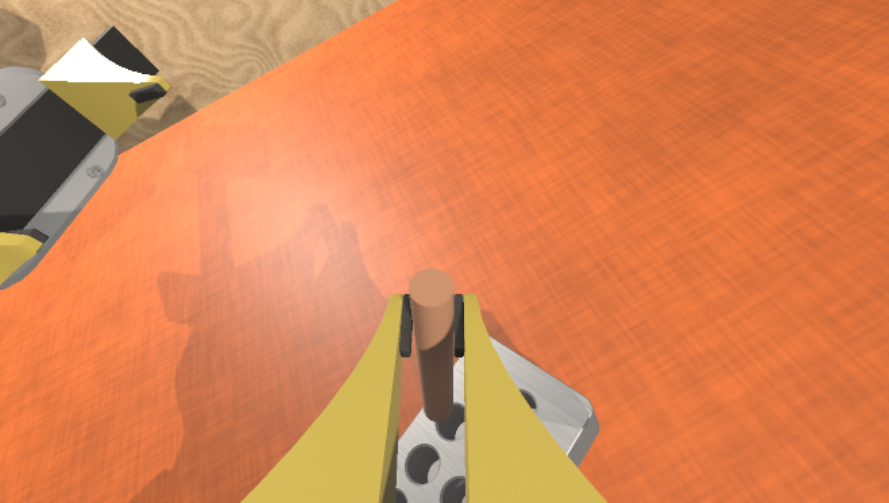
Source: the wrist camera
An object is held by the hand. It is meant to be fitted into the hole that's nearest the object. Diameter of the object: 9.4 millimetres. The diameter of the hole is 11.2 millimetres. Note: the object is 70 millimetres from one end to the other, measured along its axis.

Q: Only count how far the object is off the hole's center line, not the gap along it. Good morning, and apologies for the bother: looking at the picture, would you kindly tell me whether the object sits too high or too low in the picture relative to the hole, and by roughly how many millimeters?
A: Too high, by 1 mm
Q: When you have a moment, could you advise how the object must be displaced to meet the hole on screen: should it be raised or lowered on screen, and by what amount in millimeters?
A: Lowered, 1 mm
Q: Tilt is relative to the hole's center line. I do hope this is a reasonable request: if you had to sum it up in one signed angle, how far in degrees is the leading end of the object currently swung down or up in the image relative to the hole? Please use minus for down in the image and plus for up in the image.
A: -2°
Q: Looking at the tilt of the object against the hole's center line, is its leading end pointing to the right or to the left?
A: left
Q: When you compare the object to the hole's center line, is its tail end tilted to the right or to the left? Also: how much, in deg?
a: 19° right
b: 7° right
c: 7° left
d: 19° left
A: a
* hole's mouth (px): (452, 421)
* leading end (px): (438, 407)
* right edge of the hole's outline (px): (468, 419)
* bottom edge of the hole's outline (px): (452, 439)
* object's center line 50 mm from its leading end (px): (433, 332)
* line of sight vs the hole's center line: 25°
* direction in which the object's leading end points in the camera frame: [0.00, 0.66, 0.75]
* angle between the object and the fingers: 90°
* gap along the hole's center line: 12 mm
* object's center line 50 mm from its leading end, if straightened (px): (366, 343)
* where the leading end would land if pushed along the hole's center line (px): (451, 418)
